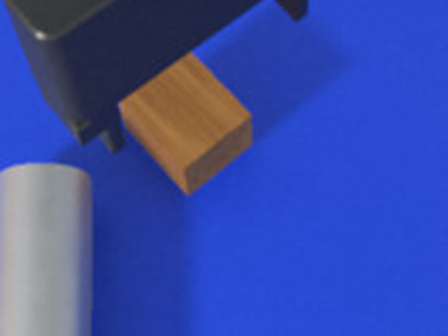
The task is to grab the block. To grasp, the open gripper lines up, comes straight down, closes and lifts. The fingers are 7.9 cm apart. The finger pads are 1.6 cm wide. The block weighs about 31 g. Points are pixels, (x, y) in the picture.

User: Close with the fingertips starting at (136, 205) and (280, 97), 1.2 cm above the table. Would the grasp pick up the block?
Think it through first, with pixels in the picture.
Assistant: Way in: clear.
The fingers overlap it by 2.0 cm from their tips.
Width at the pads: 3.6 cm
Once gripped, the pads press on it head-on.
Weight: about 31 g
Center of mass: (186, 121), 1.8 cm horizontally from the middle of where it's gripped
The pads can hold that.
Answer: Yes
